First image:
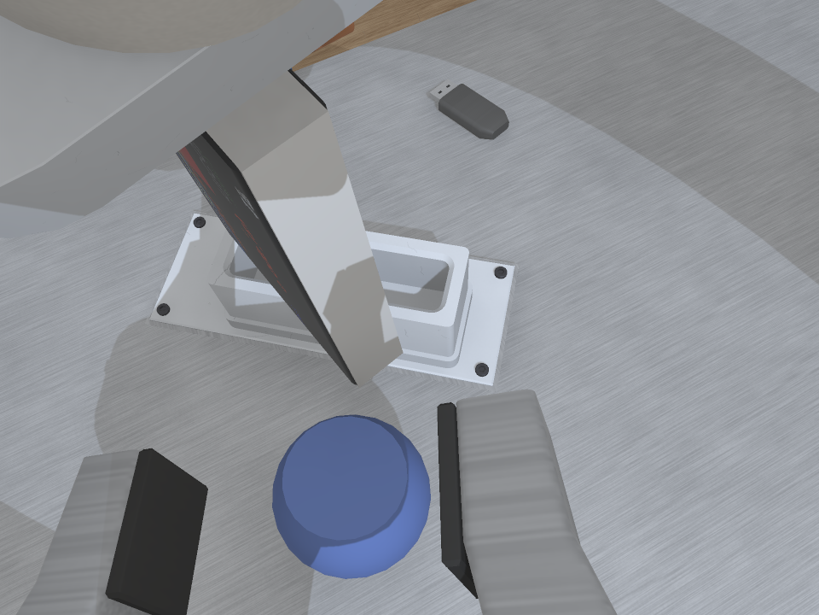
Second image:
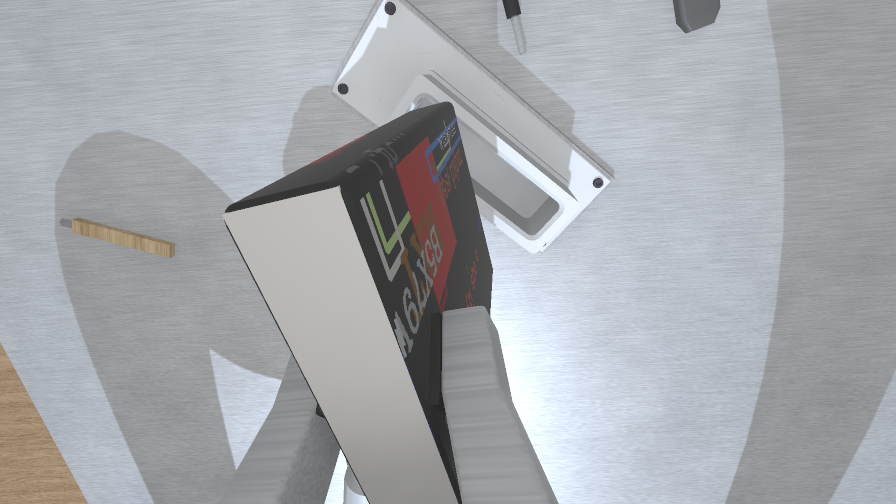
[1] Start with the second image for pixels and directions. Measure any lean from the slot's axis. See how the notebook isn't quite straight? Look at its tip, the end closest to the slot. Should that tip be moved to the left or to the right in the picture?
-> Left
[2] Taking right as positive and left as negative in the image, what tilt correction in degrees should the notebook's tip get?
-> -3°
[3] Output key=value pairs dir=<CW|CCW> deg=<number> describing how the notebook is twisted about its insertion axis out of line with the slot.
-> dir=CW deg=38
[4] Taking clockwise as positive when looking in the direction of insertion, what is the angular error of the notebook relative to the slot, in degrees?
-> 38°
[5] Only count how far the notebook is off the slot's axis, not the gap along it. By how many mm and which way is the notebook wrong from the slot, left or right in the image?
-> 13 mm left
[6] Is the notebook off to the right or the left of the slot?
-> It's off to the left.
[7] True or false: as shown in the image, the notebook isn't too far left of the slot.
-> False
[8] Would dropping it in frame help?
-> No
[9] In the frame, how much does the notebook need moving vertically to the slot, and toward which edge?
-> 11 mm, toward the top edge
